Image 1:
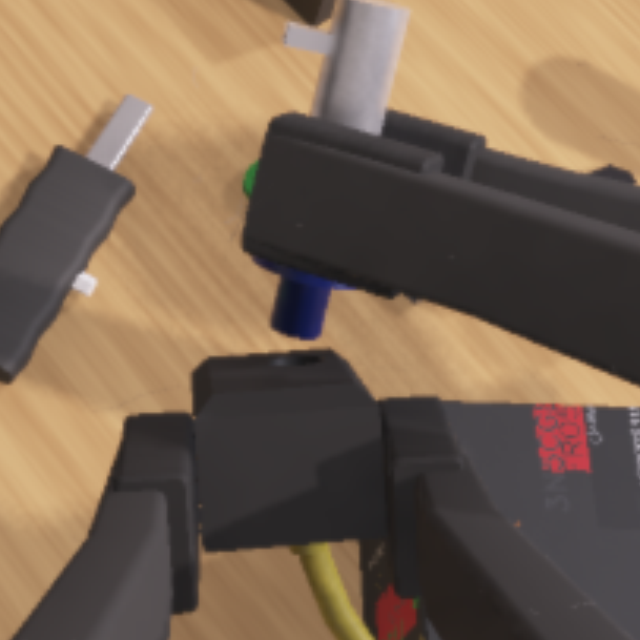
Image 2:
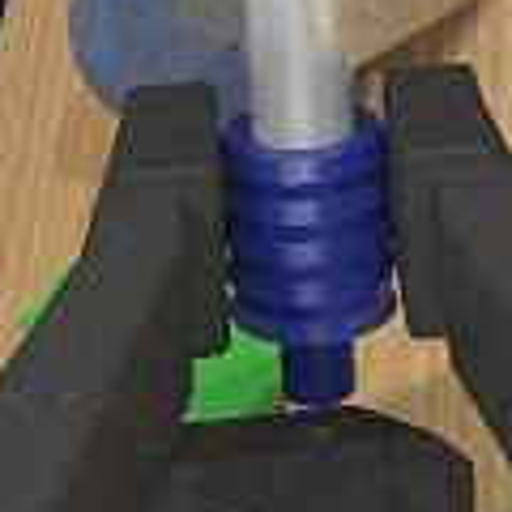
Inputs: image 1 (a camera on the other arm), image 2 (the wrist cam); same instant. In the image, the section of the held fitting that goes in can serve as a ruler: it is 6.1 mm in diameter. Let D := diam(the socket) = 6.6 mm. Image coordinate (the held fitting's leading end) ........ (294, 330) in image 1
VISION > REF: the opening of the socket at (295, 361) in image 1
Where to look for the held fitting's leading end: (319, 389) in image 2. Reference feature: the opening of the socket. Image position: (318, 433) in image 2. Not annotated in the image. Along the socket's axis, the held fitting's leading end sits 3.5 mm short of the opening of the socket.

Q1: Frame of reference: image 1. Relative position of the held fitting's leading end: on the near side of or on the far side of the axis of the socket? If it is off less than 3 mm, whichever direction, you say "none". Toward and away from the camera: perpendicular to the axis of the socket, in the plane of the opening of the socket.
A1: none
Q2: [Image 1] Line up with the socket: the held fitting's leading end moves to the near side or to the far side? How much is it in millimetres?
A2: 0 mm
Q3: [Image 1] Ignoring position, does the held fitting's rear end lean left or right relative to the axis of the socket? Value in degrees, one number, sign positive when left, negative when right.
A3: -17
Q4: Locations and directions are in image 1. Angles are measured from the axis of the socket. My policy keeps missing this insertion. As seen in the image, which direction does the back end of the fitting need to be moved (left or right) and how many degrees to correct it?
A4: Left, 17 degrees
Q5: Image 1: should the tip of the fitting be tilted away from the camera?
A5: no
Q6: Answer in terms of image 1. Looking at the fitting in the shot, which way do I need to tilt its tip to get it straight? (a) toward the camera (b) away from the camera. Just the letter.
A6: a
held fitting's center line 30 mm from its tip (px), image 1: (355, 78)
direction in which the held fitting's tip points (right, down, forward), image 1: [-0.23, 0.95, 0.20]
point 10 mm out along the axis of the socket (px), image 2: (315, 307)
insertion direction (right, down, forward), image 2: [0.02, 0.99, -0.12]
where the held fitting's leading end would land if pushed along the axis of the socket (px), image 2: (320, 433)
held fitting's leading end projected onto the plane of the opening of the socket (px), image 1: (296, 361)
